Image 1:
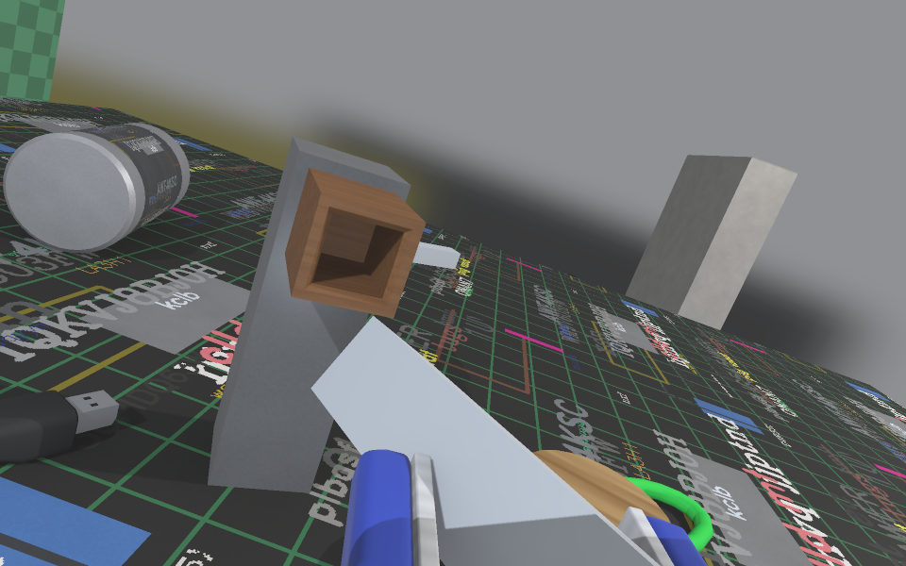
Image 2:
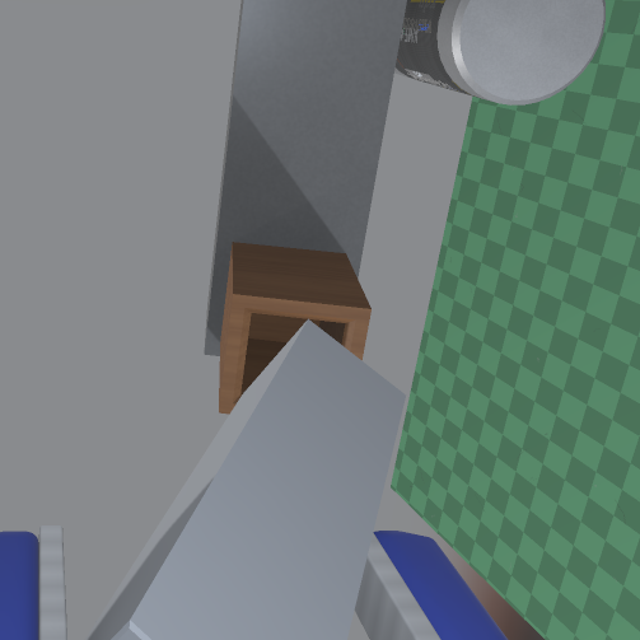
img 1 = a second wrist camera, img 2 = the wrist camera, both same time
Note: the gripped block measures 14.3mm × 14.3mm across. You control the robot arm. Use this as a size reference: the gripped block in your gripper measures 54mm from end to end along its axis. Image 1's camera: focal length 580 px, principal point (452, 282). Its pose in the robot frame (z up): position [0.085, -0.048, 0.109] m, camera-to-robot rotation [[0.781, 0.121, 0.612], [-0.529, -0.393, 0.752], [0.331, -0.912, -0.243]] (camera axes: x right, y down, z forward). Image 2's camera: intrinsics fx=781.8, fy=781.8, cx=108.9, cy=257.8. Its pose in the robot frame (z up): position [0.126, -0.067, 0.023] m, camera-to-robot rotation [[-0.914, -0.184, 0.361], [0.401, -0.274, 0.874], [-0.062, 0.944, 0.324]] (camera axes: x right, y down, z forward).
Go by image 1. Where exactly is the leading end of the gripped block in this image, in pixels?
(370, 371)

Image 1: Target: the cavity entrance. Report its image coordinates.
(359, 259)

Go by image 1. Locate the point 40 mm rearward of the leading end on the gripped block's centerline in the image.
(537, 547)

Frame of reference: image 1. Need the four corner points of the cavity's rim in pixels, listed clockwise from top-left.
(333, 214), (405, 234), (383, 300), (312, 285)

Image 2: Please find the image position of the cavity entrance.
(292, 363)

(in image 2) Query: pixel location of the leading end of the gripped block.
(320, 393)

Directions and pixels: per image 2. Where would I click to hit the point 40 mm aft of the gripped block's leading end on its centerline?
(221, 612)

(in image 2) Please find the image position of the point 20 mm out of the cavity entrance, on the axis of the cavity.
(303, 426)

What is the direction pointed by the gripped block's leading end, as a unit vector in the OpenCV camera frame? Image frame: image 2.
[0.43, -0.30, 0.85]

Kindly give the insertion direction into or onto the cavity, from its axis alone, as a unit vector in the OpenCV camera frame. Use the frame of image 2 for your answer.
[0.14, -0.31, 0.94]

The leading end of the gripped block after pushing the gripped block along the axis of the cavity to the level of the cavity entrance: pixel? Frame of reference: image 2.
(300, 307)

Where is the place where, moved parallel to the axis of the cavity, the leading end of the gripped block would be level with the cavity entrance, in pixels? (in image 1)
(345, 303)

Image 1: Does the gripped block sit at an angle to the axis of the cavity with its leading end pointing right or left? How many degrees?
Left, 15°

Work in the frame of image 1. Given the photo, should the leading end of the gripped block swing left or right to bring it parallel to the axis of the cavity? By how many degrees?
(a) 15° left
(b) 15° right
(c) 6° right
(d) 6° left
b

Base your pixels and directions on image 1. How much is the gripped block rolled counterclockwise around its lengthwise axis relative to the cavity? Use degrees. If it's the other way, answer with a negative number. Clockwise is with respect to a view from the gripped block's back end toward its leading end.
-28

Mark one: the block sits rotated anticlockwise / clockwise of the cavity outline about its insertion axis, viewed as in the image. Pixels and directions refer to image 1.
clockwise

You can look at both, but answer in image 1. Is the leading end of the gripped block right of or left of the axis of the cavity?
Left

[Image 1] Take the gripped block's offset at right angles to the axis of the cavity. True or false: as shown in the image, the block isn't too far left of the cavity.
False

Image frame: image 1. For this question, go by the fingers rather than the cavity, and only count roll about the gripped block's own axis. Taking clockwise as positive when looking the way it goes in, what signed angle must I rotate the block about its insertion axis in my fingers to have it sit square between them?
-28°

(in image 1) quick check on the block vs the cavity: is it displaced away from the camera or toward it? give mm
away from the camera, 7.7 mm

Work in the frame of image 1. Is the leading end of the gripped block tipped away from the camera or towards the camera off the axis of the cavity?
Towards

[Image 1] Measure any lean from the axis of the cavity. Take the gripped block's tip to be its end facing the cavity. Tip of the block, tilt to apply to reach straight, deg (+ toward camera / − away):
-10°

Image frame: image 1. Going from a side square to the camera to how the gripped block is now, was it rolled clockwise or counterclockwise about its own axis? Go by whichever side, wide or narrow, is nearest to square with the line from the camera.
Counterclockwise
